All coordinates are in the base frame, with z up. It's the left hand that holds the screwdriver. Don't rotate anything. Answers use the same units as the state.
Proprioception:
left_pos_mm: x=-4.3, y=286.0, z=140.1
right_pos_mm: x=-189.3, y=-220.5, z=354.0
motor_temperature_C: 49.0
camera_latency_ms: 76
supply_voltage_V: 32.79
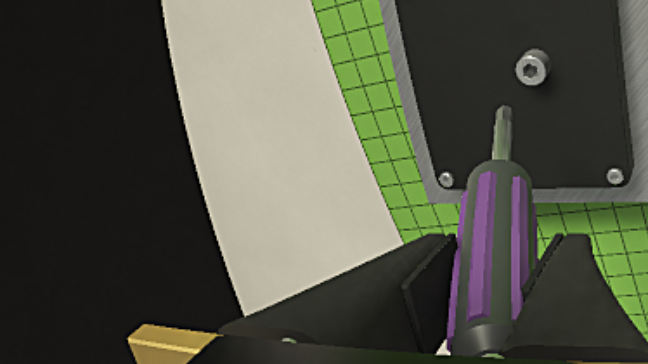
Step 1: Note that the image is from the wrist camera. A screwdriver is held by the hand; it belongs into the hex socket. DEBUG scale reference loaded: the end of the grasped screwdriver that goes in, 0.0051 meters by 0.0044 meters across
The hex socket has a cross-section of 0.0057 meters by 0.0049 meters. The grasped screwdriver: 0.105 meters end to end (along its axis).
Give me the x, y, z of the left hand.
x=-4.3, y=286.0, z=140.1
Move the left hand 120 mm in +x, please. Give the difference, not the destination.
x=120.0, y=0.0, z=0.0
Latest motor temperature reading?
49.0 C
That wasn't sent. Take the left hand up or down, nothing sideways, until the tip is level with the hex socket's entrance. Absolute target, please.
x=-4.3, y=286.0, z=112.0
